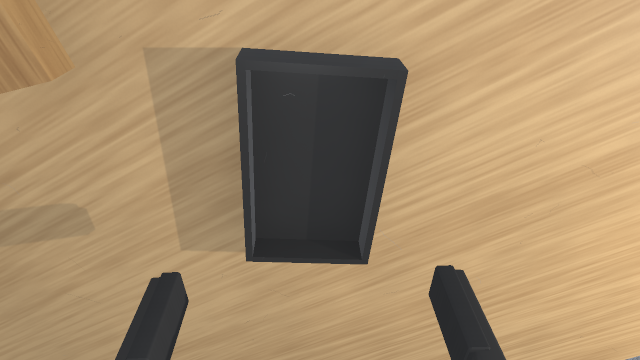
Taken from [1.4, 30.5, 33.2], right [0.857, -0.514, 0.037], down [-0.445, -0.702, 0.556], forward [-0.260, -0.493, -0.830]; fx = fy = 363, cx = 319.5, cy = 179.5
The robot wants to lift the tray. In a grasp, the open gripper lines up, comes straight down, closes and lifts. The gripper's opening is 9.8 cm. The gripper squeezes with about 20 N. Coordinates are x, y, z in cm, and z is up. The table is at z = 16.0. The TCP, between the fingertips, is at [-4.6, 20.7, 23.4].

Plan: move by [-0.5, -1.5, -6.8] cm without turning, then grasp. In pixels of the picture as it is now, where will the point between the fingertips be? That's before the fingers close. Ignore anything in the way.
[315, 207]

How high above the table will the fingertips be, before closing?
0.6 cm

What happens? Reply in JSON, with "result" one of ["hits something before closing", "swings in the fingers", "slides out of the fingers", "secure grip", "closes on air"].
{"result": "secure grip"}

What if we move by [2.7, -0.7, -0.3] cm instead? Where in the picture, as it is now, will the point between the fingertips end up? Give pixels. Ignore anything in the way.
[378, 261]

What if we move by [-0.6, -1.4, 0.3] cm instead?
[314, 314]

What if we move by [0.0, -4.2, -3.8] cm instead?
[349, 272]

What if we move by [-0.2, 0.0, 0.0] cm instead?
[306, 285]

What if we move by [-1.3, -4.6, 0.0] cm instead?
[338, 349]

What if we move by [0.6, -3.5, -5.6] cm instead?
[349, 236]

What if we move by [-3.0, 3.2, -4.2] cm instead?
[217, 198]
